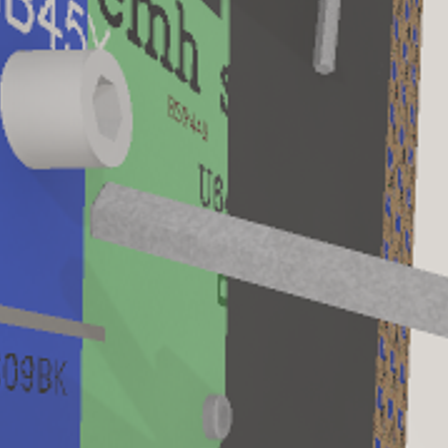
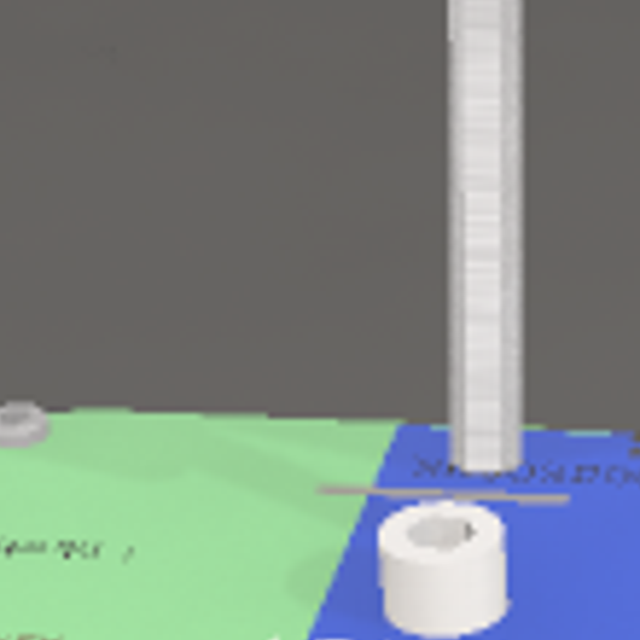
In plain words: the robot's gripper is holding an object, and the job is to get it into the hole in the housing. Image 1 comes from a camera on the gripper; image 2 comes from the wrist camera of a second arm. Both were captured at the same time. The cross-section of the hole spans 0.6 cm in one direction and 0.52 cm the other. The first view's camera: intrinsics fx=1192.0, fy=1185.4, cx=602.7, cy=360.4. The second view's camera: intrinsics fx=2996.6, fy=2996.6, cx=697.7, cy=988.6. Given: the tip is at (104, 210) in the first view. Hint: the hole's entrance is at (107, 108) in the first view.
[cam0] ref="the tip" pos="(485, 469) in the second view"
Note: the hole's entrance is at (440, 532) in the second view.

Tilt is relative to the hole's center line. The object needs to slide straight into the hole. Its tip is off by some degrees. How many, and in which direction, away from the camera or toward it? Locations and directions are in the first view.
4 degrees, away from the camera.

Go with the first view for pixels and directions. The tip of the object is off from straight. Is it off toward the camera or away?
away
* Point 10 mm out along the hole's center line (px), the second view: (431, 420)
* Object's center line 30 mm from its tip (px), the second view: (485, 95)

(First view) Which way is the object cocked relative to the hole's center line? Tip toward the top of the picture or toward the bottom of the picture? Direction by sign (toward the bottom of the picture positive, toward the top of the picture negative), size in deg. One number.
-16

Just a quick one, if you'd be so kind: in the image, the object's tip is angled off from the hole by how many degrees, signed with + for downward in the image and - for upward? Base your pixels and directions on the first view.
-16°
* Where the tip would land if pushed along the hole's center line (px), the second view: (486, 477)
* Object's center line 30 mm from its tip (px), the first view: (440, 305)

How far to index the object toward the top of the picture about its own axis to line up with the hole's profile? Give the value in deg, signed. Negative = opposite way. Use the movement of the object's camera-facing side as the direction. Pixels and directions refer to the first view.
4
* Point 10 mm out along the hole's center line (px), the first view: (221, 106)
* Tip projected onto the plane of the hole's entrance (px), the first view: (94, 210)

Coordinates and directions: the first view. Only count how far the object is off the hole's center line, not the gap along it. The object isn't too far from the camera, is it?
No, it isn't.

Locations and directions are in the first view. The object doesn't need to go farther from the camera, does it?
Yes, it does.

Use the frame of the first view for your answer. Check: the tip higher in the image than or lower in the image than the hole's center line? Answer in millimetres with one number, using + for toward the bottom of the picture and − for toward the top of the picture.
8.7

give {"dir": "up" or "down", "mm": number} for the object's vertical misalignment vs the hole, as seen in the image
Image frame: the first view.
{"dir": "down", "mm": 8.7}

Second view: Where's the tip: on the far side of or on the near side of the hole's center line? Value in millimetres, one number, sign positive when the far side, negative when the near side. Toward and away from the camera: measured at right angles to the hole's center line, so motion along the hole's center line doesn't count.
8.8

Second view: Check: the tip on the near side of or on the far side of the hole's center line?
Far side

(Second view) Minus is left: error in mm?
4.1 mm

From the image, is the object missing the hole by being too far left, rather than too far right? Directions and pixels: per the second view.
No
